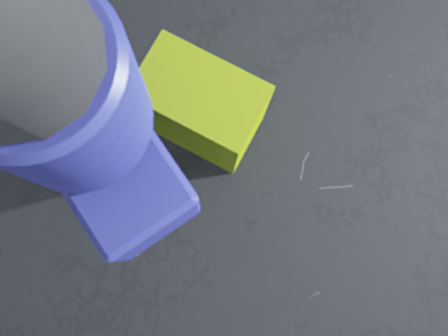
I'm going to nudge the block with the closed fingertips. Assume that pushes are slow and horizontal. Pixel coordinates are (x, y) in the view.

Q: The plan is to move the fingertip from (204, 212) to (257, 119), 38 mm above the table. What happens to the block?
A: It slides, and turns counterclockwise by about 45° (seen from above).
